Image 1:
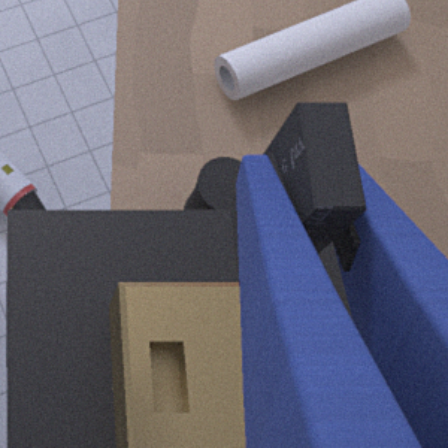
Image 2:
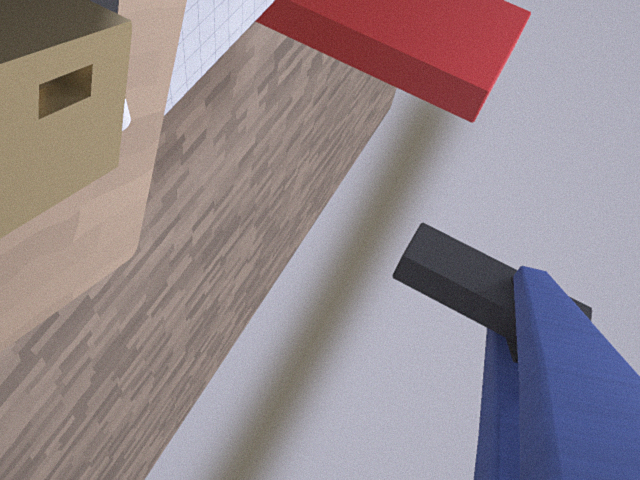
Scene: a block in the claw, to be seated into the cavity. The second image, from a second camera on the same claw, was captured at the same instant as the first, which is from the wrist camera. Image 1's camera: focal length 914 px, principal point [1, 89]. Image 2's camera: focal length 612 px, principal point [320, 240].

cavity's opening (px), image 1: [169, 376]
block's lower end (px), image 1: [253, 246]
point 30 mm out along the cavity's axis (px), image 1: [191, 353]
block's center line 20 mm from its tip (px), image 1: [286, 207]
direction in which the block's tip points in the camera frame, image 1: [0.00, 0.45, 0.90]
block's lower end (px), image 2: [406, 248]
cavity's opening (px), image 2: [66, 90]
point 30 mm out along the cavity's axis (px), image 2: [175, 147]
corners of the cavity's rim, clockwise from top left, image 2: [38, 84], [92, 63], [90, 96], [38, 119]
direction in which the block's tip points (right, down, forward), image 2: [-0.87, -0.46, 0.16]
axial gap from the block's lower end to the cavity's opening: 85.6 mm
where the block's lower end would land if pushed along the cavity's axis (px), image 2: [87, 85]
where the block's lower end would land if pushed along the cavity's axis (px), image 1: [170, 347]

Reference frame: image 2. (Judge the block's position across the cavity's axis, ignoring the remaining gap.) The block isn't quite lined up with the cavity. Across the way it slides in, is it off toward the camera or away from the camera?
away

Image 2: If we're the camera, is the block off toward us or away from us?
away from us

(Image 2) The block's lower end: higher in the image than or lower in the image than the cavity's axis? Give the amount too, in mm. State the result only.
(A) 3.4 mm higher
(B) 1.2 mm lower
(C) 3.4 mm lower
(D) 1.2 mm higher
A

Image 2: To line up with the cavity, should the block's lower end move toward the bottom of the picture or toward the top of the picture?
down
